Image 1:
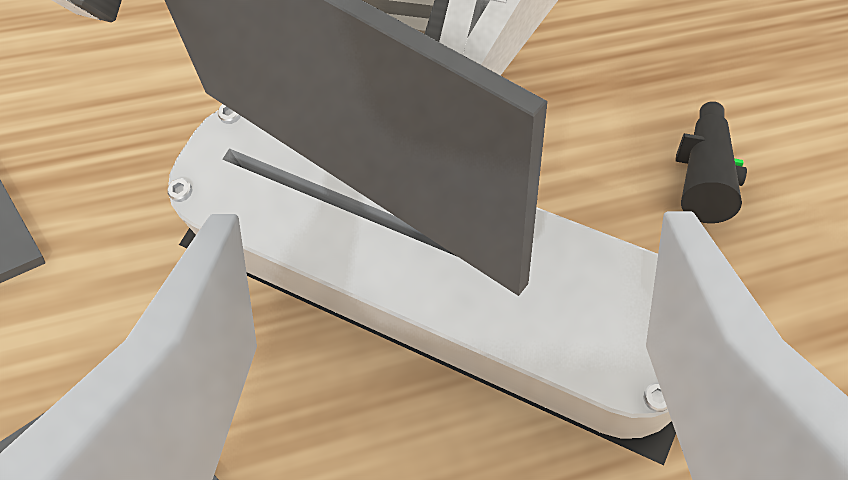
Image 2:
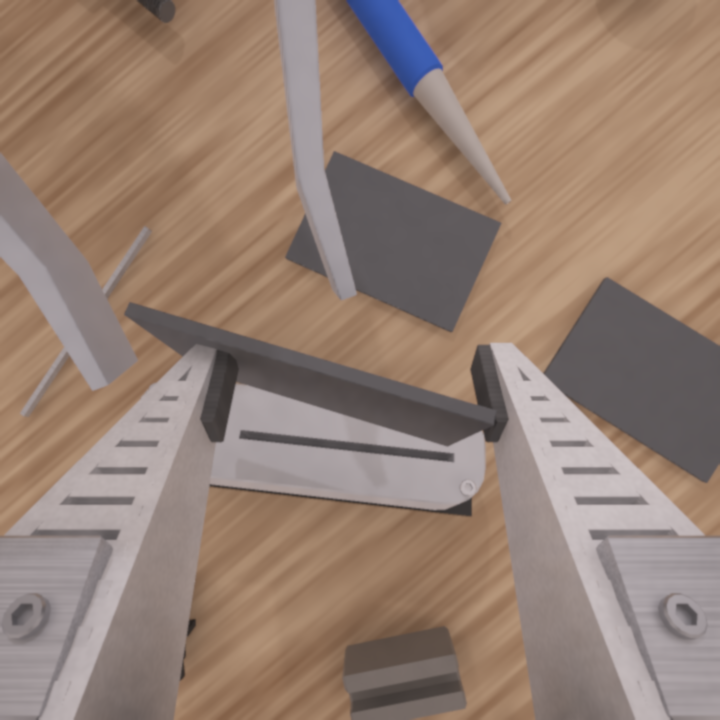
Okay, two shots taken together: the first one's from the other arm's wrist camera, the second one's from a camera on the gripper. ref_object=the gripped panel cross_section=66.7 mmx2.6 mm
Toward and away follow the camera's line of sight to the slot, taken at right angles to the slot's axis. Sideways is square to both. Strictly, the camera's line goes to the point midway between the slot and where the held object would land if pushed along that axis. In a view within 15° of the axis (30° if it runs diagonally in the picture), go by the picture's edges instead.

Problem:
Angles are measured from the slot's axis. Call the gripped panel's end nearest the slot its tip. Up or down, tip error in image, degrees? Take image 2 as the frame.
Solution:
Up 7°
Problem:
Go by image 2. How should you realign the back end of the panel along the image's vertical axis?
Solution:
Tilt it up
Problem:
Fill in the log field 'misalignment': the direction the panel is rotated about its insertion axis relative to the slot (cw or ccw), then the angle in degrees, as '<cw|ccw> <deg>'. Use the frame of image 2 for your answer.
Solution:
cw 11
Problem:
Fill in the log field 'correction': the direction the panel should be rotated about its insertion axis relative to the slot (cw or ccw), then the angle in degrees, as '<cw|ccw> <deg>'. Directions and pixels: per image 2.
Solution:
ccw 11
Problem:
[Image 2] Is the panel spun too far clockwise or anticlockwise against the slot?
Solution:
clockwise
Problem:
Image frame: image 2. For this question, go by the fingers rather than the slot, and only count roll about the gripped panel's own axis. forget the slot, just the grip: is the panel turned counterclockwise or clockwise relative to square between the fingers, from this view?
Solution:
clockwise
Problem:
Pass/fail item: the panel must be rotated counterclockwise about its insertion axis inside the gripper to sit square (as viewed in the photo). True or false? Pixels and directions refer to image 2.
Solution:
True
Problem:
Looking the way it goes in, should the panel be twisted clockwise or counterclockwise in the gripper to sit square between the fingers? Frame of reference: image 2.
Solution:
It should be twisted counterclockwise in the gripper.
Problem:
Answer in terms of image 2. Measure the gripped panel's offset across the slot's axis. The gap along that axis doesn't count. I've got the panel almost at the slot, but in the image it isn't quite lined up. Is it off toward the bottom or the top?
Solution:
top
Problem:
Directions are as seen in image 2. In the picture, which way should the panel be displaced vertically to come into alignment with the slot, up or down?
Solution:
Down
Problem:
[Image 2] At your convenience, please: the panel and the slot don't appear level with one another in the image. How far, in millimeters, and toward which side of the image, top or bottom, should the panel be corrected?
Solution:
Toward the bottom, 5.6 mm
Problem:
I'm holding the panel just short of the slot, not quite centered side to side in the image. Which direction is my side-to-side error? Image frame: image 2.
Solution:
Leftward.
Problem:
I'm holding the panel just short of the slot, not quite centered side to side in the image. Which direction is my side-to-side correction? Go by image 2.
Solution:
Rightward.
